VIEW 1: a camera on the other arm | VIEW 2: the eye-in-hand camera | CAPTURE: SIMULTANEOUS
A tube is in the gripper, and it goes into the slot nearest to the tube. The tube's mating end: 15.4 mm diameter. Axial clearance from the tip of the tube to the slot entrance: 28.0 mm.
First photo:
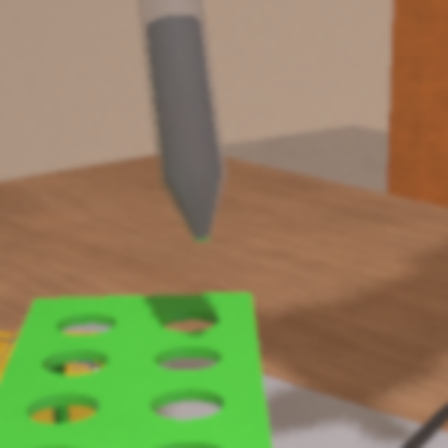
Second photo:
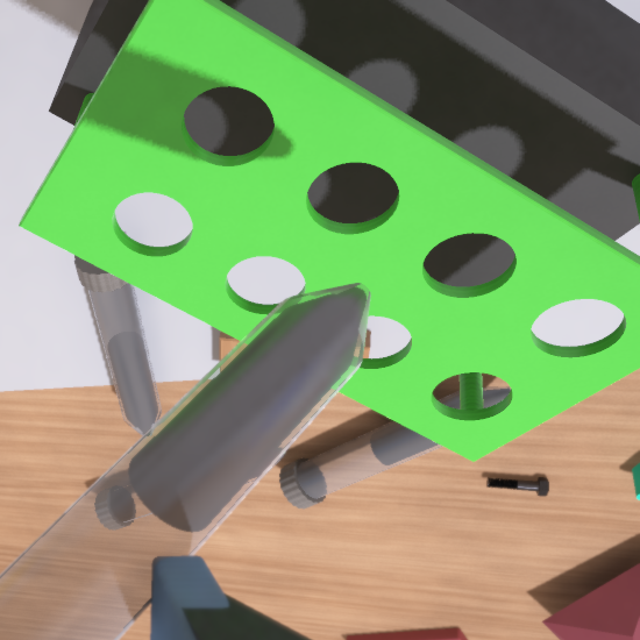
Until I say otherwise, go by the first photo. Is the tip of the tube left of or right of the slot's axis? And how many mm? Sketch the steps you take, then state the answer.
Tip at (202, 240), slot at (188, 358)
Gap along the axis ≈ 28.0 mm
Pushed straight in, it lands at (206, 356)
Its miss has a component of 17.9 px right
Scale that way ≈ 4.27 px/mm
Offset = 17.9 / 4.27 = 4.2 mm
So: Right, 4.2 mm
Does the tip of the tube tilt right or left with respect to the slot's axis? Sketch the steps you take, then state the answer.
Tip at (202, 240)
50 mm back along its center line: (174, 33)
If it were straight, that would be at (201, 16)
The difference has a component of 27.0 px left
At about 4.41 px/mm, that's 27.0 / 4.41 = 6.1 mm
Its tail end leans asin(6.1 / 50) = 7° that way, so its tip points right
So: Right
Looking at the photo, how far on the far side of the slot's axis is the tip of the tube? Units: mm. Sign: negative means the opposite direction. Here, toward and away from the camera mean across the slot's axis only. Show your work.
The first photo: tip at (202, 240), slot at (188, 358)
The second photo: tip at (359, 293), slot at (351, 199)
Let g be the gap along the axis, d the offset away from the first photo's camera, and s the offset to the right in the first photo
s ≈ 4.2 mm
In the first photo it looks 26.3 mm out along the axis: 0.93 g + 0.36 d = 26.3
In the second photo it looks 2.1 mm across the axis (right is positive): -0.82 d + 0.58 s = 2.1
Solving: g = 28.1 mm, d = 0.4 mm
So: 0.4
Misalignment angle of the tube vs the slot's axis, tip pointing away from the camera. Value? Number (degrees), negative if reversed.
-26
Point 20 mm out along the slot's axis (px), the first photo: (185, 275)
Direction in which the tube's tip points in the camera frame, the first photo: [0.19, 0.98, -0.08]
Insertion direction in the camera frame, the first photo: [-0.05, 0.94, 0.33]
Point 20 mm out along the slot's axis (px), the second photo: (346, 275)
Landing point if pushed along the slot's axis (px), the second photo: (365, 182)
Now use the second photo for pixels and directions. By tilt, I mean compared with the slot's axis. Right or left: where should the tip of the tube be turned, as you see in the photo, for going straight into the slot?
left
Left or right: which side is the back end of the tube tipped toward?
Left
